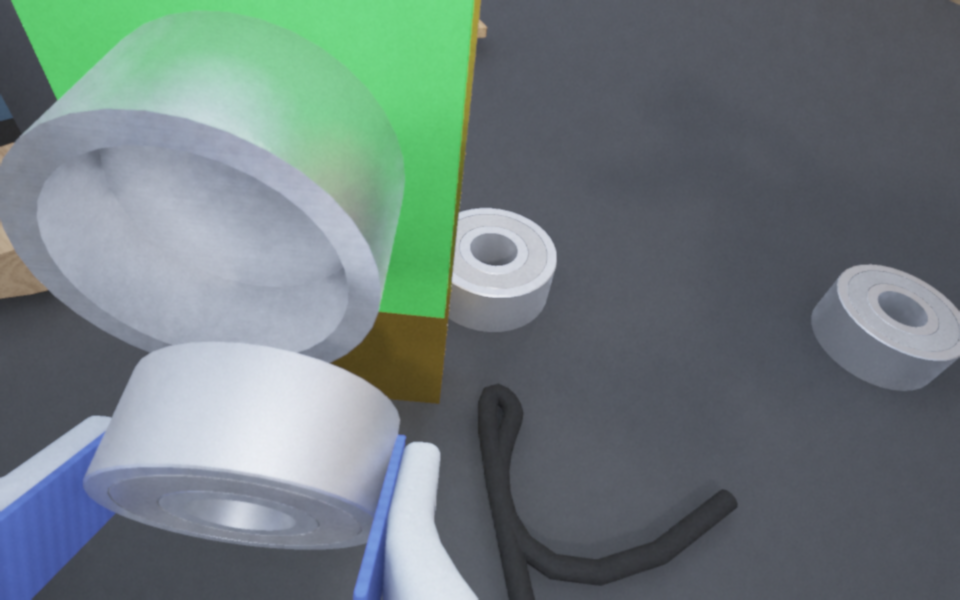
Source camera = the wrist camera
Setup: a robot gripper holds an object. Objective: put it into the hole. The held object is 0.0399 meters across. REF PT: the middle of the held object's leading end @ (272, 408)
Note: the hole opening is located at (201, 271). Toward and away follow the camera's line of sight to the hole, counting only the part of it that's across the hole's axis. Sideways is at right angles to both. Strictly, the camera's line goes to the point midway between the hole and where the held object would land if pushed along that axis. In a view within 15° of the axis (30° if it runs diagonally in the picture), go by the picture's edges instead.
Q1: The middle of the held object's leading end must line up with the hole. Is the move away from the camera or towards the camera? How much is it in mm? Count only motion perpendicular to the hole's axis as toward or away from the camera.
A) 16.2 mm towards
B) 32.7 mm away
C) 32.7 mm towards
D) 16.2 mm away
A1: A
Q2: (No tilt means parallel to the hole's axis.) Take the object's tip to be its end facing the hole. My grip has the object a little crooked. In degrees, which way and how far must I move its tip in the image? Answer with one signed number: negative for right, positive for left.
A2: -2.3°
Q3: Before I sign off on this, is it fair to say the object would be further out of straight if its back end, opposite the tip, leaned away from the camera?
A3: Yes
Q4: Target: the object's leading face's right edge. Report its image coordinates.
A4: (391, 438)
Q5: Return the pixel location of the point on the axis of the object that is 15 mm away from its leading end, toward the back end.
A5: (243, 506)
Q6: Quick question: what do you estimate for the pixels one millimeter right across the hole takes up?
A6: 8.0
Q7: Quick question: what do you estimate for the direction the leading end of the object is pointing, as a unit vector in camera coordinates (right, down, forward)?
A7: [0.06, -0.81, 0.58]
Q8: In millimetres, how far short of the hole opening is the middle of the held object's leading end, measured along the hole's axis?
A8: 7.9 mm
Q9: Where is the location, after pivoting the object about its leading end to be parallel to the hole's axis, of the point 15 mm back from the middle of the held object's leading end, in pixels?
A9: (241, 501)
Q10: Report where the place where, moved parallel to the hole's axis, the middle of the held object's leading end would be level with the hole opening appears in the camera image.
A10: (286, 367)
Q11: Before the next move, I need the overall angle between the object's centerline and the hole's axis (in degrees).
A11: 7.1°
